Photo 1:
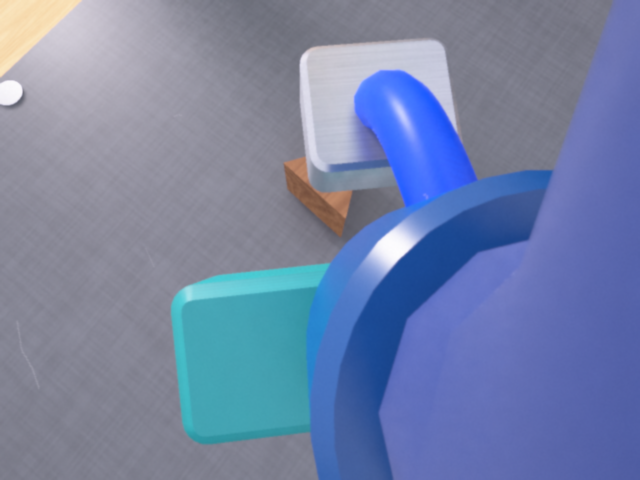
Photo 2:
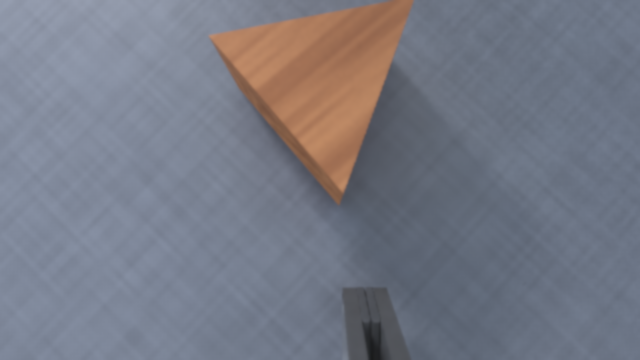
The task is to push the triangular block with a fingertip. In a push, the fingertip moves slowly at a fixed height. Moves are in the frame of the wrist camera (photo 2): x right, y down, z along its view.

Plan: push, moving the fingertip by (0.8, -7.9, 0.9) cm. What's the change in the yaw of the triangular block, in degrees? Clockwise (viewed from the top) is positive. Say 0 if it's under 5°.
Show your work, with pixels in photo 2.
The push goes from (363, 317) to (390, 37).
In photo 2, it goes mostly up.
The center of mass is at (322, 98). Projected to the push's height, it's at (323, 109).
The push's line passes right of the center of mass.
Pushing up, right of the center of mass, turns it counterclockwise.
Answer: -12
